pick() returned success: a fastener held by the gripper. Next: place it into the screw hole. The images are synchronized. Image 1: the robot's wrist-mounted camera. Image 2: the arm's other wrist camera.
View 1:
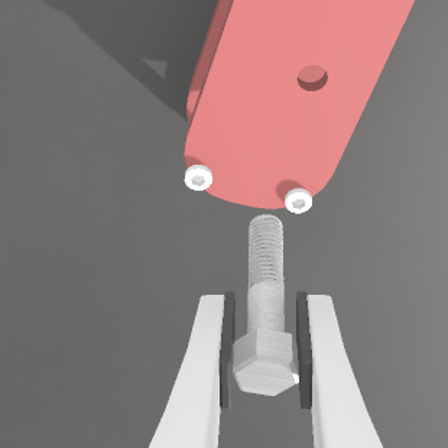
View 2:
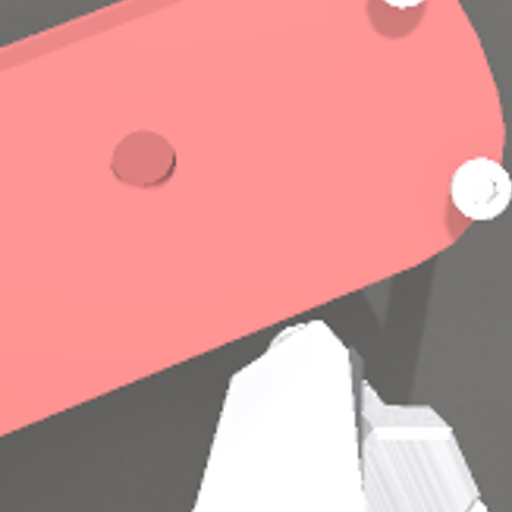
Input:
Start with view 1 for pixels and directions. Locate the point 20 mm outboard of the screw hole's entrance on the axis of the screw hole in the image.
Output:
(322, 129)
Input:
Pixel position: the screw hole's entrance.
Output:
(312, 78)
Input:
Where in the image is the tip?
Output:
(266, 225)
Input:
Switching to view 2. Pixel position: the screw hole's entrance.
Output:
(143, 161)
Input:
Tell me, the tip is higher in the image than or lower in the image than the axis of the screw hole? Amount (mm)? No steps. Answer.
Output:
lower, 7.5 mm
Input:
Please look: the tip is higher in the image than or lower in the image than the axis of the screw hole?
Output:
lower
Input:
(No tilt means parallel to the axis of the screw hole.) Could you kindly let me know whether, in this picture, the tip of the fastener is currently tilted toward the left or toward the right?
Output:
The tip is tilted toward the left.
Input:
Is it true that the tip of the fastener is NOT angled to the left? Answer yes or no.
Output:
no
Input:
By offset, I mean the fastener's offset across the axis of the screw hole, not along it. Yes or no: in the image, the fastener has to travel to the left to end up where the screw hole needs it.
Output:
Yes
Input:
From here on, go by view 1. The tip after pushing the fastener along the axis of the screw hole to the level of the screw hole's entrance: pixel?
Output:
(255, 94)
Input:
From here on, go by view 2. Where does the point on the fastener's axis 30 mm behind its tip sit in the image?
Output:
(400, 490)
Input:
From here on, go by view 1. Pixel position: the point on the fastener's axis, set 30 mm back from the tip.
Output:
(266, 370)
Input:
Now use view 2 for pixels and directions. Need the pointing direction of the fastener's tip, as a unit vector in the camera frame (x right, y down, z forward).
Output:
[-0.26, -0.13, 0.96]
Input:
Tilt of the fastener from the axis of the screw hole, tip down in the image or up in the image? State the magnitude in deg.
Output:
down, 0.7°
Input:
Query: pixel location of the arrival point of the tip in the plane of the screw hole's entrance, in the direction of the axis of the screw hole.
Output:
(246, 226)
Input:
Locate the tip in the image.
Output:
(299, 358)
